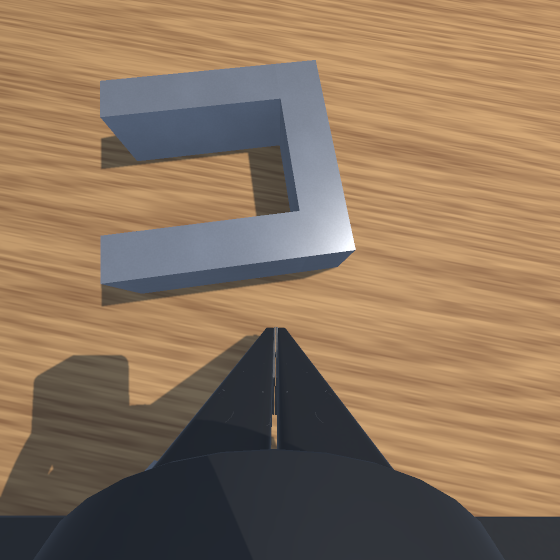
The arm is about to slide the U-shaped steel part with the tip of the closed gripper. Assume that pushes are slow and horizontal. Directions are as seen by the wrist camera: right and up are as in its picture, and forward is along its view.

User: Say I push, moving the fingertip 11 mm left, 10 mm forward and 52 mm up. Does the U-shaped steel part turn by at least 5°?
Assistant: No
